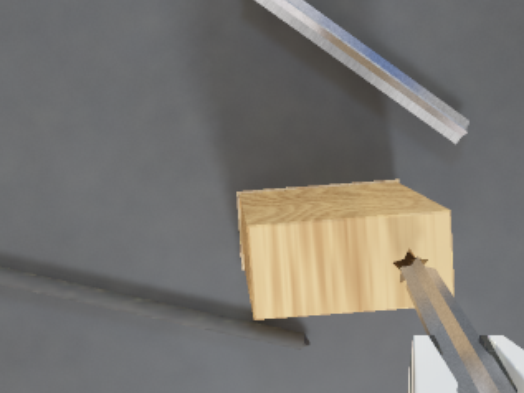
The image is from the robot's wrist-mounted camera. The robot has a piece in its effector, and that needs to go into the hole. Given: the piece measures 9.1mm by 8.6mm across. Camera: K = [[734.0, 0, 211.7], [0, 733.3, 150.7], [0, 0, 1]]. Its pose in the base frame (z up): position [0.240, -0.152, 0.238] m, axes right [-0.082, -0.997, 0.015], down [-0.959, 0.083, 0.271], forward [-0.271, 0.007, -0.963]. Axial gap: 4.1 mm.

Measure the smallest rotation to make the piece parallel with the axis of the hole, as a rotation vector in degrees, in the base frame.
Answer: [8, -1, -1]
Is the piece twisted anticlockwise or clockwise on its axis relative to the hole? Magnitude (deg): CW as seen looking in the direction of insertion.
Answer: Clockwise, 4°
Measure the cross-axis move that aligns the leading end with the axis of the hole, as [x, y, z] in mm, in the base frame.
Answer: [0.7, 0.6, -0.1]
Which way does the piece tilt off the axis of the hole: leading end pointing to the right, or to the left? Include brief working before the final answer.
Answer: Leading end at (417, 273)
50 mm back along its center line: (452, 339)
If it were straight, that would be at (489, 340)
The difference has a component of 35.8 px to the left
At about 5.17 px/mm, that's 35.8 / 5.17 = 6.9 mm
Its tail end leans asin(6.9 / 50) = 8° that way, so its leading end points to the right
=> Right
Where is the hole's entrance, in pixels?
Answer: (410, 266)
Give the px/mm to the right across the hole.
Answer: 3.8
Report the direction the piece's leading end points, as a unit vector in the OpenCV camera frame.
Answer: [0.14, -0.09, 0.99]
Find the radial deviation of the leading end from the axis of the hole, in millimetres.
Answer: 0.9 mm
